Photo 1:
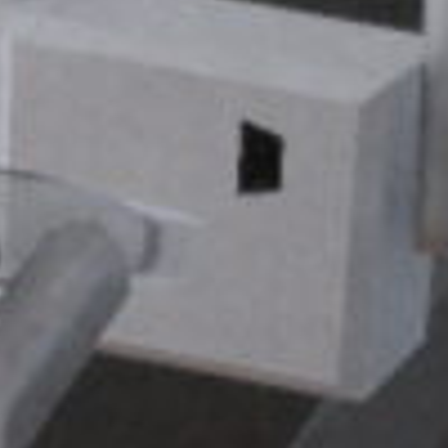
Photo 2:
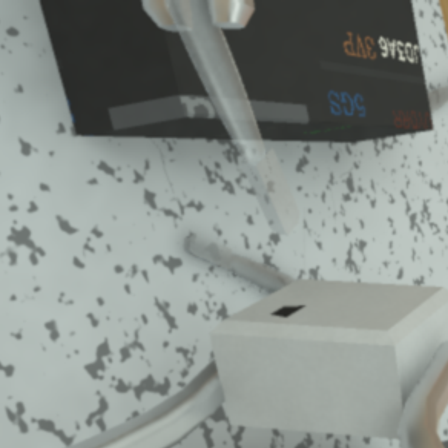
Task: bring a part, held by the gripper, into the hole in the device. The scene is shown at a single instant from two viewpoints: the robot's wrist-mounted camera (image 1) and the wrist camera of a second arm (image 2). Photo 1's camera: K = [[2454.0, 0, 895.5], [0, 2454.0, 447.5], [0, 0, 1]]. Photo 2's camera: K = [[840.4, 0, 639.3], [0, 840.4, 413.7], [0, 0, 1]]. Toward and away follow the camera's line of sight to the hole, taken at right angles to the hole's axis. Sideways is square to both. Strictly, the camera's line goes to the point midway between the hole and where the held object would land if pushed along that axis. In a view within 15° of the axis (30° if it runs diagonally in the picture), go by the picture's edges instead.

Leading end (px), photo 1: (190, 250)
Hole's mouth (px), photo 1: (260, 161)
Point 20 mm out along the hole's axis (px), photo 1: (140, 238)
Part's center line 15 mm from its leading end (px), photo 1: (110, 240)
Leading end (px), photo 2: (287, 229)
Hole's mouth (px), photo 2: (286, 310)
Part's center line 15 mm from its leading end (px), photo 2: (243, 129)
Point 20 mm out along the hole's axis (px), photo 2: (260, 170)
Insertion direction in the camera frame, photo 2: [-0.01, 0.90, 0.43]
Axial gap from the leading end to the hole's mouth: 11.2 mm
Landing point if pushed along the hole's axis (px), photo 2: (300, 303)
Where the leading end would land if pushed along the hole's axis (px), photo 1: (253, 206)
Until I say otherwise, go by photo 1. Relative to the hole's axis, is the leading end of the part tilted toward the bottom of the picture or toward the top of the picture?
Down
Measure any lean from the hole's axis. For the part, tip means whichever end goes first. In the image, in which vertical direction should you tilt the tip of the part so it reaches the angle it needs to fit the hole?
Up
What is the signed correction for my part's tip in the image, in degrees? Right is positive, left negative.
5°
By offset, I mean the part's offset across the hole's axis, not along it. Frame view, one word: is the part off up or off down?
down
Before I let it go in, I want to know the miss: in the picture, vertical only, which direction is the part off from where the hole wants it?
Down
